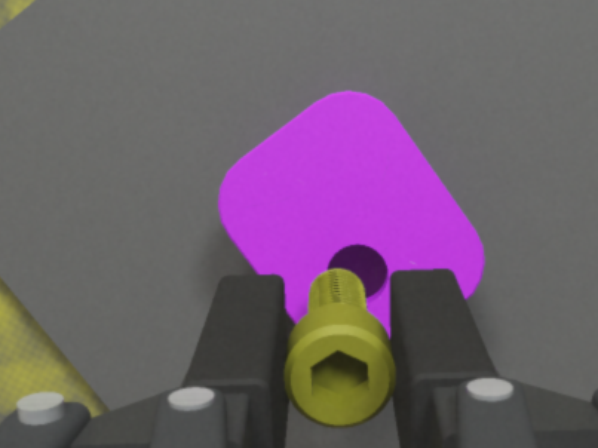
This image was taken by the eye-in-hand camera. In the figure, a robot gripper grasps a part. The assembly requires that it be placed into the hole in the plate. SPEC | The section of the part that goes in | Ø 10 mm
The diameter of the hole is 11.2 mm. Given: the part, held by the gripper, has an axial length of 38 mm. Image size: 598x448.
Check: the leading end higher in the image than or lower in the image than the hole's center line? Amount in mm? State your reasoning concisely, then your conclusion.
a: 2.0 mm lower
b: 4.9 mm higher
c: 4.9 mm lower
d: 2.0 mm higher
Leading end at x=337, y=294, hole at x=357, y=274
Gap along the axis ≈ 8.1 mm
Pushed straight in, it lands at x=337, y=285
Its miss has a component of 10.8 px down in the image
Scale that way ≈ 5.44 px/mm
Offset = 10.8 / 5.44 = 2.0 mm
Answer: a
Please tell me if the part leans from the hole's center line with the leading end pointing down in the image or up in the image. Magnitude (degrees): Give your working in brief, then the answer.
Leading end at x=337, y=294
30 mm back along its center line: x=339, y=359
If it were straight, that would be at x=335, y=337
The difference has a component of 22.2 px down in the image
At about 6.73 px/mm, that's 22.2 / 6.73 = 3.3 mm
Its tail end leans asin(3.3 / 30) = 6° that way, so its leading end points up in the image
Answer: 6° up
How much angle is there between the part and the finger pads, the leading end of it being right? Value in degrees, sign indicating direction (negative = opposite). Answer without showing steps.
0
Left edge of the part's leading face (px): x=309, y=294
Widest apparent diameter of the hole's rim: 62 px
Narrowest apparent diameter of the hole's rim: 60 px
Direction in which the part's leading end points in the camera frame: [-0.01, -0.34, 0.94]
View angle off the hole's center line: 11°
